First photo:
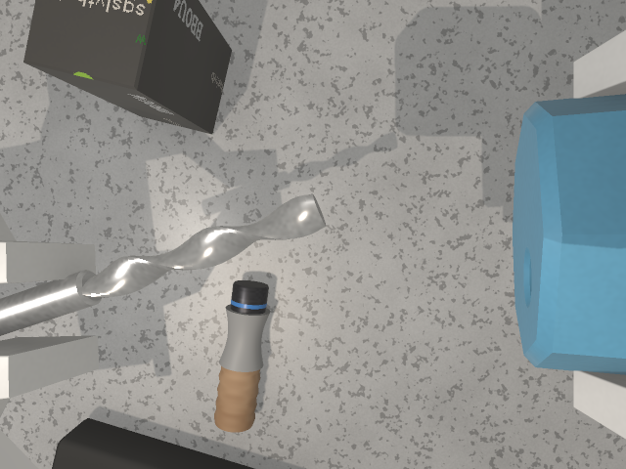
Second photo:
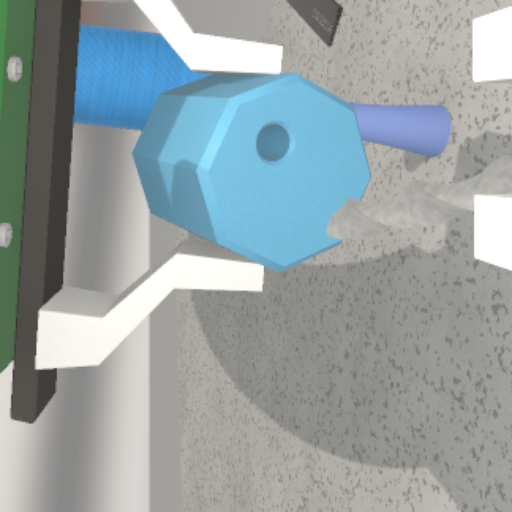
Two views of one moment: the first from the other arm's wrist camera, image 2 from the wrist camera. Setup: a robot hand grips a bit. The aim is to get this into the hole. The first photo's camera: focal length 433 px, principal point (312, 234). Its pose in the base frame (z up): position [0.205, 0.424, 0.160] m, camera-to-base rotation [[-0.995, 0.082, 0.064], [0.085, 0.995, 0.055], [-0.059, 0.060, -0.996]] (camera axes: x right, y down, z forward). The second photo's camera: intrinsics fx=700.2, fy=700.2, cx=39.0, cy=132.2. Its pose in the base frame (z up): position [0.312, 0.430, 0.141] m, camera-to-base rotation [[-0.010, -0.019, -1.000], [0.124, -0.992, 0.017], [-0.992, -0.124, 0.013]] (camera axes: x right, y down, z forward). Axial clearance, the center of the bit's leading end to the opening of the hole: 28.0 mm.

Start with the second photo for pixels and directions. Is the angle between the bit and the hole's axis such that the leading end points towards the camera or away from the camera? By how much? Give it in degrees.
13° away
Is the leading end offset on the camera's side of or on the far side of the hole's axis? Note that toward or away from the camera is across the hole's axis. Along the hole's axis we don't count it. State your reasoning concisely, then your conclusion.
The second photo: leading end at (339, 221), hole at (275, 143)
The first photo: leading end at (319, 210), hole at (527, 277)
Let g be the gap along the axis, d the offset away from the second photo's camera, and s the offset downward in the second photo
s ≈ 10.4 mm
In the second photo it looks 10.7 mm out along the axis: 0.56 g + 0.83 d - 0.05 s = 10.7
In the first photo it looks 26.9 mm out along the axis: 0.99 g + 0.11 d - 0.03 s = 26.9
Solving: g = 28.1 mm, d = -5.4 mm
So: camera's side
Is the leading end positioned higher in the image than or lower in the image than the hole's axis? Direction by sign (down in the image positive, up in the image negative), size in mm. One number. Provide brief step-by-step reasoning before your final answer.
Leading end at (339, 221), hole at (275, 143)
Gap along the axis ≈ 28.0 mm
Pushed straight in, it lands at (238, 191)
Its miss has a component of 55.4 px down in the image
Scale that way ≈ 5.33 px/mm
Offset = 55.4 / 5.33 = 10.4 mm
So: +10.4
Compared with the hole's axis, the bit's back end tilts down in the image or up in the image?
up
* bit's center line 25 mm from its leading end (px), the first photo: (167, 261)
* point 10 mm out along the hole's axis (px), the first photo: (451, 274)
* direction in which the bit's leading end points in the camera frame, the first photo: [0.94, -0.31, -0.16]
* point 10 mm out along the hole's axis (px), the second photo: (309, 148)
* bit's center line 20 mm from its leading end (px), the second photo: (425, 202)
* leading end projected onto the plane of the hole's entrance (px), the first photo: (534, 206)
